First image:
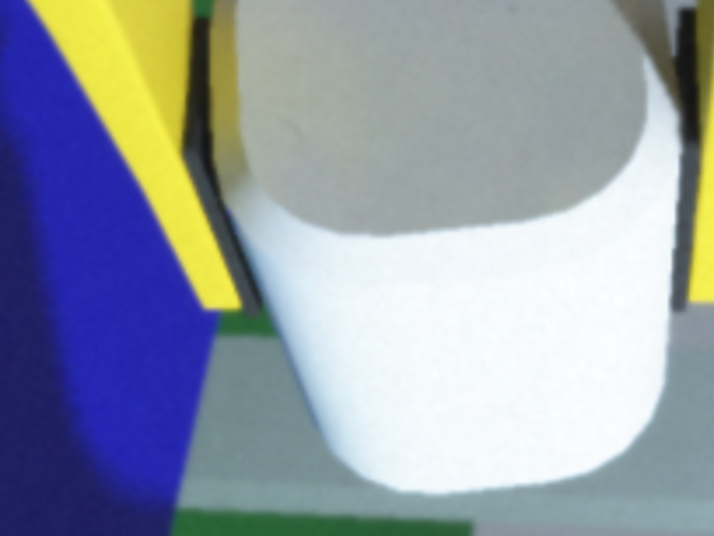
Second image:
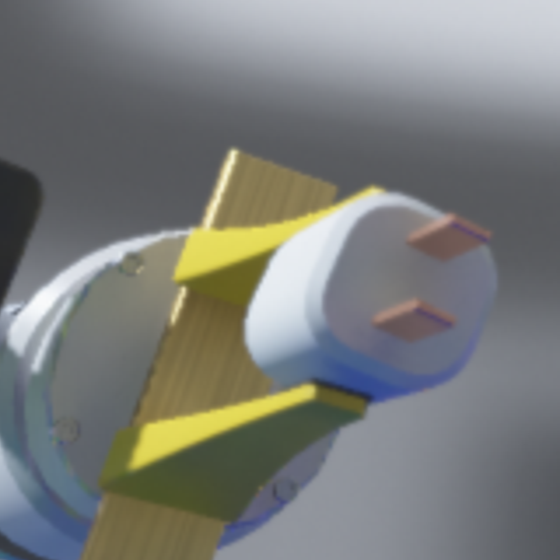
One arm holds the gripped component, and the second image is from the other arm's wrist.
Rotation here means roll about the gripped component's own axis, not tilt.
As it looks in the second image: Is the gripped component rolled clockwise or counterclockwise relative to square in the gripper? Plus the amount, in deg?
Clockwise, 5.9 degrees
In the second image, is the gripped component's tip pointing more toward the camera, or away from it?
Toward
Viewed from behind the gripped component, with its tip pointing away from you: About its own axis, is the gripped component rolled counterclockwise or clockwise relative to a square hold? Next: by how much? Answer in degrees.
Counterclockwise, 5.9 degrees
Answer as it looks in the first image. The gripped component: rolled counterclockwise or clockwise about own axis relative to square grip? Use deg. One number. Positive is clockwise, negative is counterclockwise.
-5.9
